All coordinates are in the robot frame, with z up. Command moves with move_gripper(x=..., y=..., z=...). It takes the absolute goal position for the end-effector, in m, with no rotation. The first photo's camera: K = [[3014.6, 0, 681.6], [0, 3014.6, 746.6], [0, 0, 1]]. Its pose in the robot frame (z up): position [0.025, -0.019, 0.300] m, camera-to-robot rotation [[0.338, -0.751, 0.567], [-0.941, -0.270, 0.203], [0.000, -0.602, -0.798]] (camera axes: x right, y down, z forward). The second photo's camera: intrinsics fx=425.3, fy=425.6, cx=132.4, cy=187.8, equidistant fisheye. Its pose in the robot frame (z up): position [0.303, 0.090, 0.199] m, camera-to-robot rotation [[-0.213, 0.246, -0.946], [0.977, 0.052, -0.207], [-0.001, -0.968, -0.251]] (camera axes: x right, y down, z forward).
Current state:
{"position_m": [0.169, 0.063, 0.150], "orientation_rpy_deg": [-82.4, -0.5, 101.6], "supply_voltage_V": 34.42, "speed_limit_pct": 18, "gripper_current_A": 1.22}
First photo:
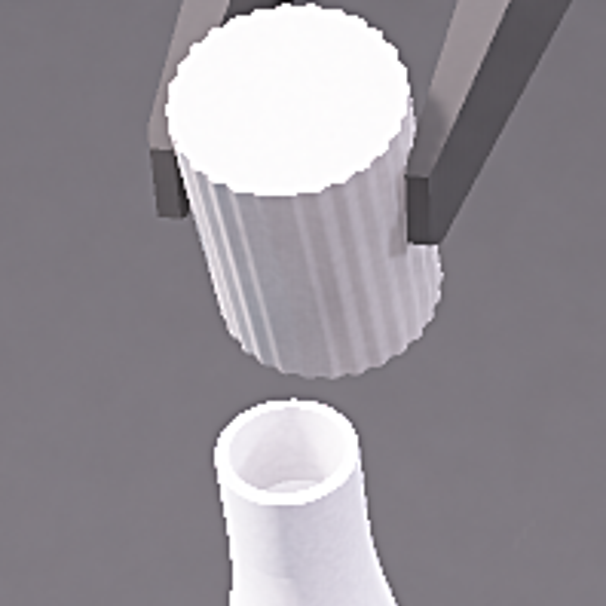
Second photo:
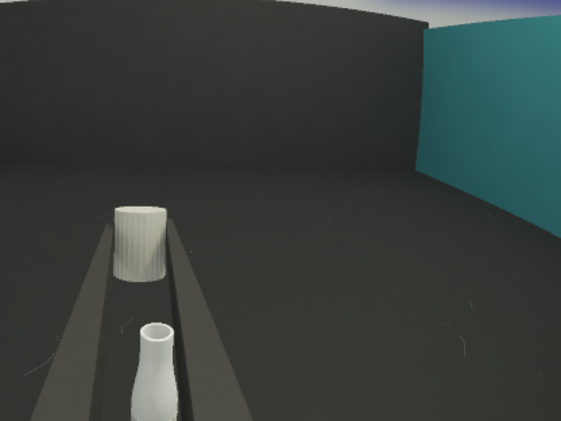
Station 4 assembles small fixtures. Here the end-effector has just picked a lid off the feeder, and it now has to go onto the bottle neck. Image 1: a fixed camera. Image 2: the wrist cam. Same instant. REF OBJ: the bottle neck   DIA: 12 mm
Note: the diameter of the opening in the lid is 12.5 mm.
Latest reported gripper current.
1.22 A
